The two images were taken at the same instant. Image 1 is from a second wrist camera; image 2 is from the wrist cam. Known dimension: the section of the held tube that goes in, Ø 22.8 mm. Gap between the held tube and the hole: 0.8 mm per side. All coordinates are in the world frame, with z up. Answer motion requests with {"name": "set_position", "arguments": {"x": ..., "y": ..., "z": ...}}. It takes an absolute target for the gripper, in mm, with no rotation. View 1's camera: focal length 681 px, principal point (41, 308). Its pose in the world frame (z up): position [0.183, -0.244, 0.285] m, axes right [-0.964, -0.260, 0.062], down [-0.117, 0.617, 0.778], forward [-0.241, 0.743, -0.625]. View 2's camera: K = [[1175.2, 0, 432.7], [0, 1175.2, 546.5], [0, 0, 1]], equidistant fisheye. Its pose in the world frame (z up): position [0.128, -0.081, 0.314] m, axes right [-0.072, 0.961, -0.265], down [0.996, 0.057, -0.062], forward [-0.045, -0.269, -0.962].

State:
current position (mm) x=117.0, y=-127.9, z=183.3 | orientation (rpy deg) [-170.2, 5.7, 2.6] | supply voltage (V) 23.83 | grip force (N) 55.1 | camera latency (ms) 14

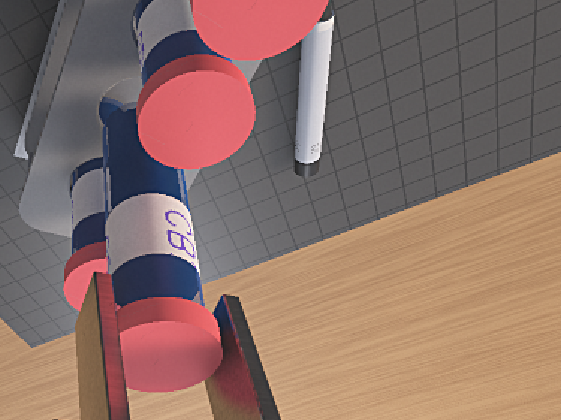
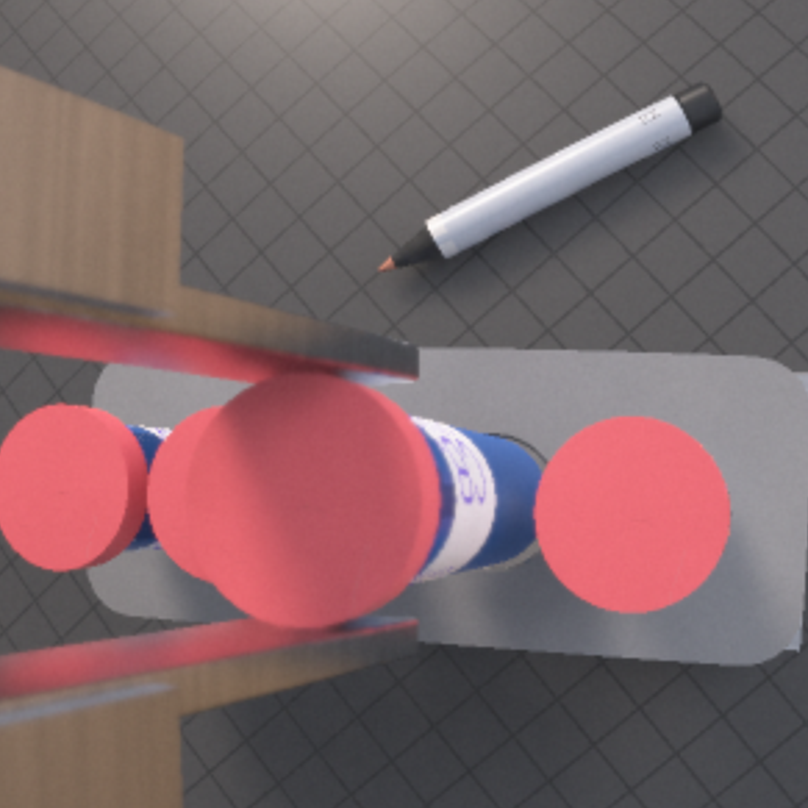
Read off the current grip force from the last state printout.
55.1 N
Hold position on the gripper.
{"name": "set_position", "arguments": {"x": 117.0, "y": -127.9, "z": 183.3}}
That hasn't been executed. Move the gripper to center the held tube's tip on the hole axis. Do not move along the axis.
{"name": "set_position", "arguments": {"x": 117.5, "y": -128.6, "z": 183.2}}
